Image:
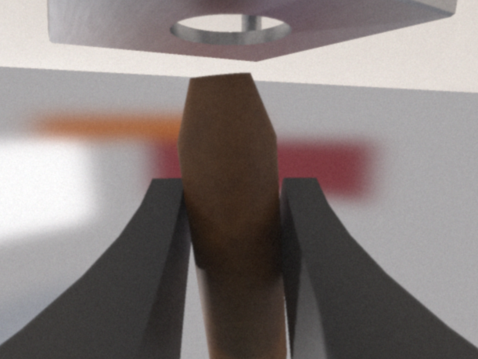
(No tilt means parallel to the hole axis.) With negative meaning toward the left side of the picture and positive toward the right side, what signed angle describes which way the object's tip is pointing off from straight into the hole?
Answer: -5°
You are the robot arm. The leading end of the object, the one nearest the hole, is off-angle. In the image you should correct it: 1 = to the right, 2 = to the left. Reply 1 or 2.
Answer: 1
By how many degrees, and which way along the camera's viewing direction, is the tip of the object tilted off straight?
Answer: 4° toward the camera
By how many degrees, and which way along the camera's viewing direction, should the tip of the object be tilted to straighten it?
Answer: 4° away from the camera
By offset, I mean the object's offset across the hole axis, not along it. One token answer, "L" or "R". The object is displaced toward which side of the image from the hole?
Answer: L
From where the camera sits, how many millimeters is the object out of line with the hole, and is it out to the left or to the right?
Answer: 1.9 mm, to the left
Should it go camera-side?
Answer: Yes.
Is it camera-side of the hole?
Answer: No.
